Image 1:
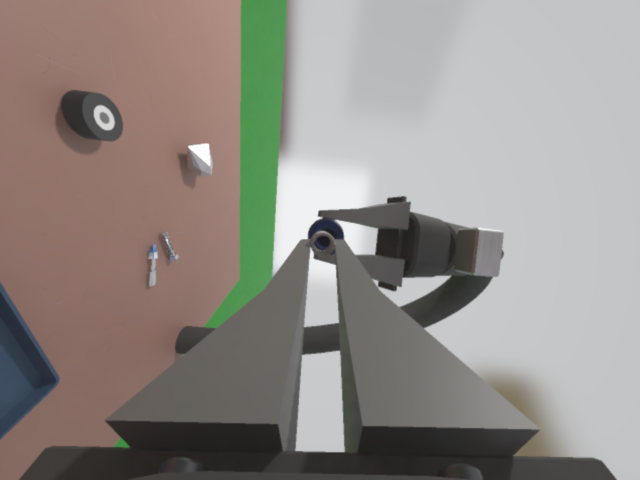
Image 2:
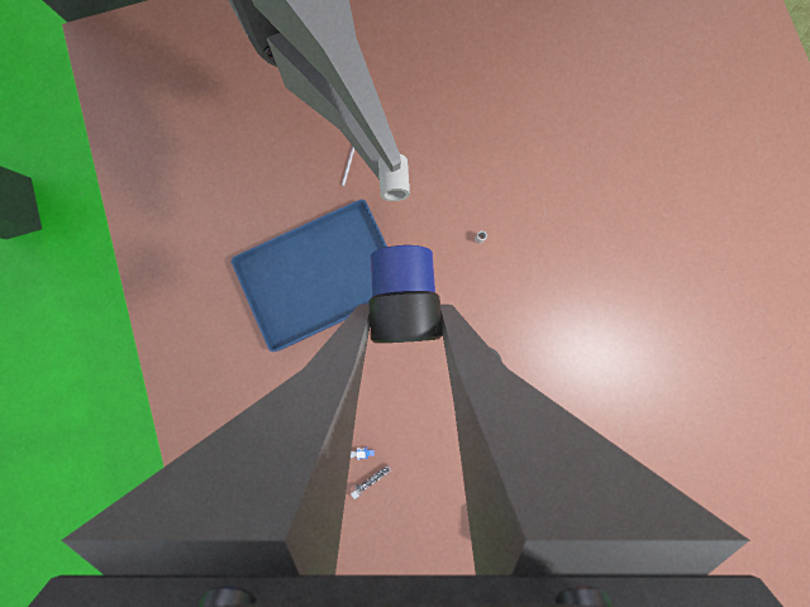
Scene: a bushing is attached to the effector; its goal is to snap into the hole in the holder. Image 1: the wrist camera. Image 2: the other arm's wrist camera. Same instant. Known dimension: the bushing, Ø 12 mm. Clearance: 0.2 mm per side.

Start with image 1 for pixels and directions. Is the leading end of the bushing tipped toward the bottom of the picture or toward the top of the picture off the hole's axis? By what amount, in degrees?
0°
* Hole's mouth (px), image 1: (326, 237)
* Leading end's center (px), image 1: (321, 242)
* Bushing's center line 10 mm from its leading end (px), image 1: (322, 243)
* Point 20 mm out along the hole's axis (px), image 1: (326, 240)
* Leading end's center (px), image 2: (395, 195)
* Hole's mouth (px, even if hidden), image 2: (401, 254)
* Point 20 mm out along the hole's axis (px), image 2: (398, 205)
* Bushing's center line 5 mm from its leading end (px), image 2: (394, 183)
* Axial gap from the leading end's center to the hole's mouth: 25.5 mm
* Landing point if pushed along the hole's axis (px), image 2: (399, 256)
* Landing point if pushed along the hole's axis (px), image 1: (322, 238)
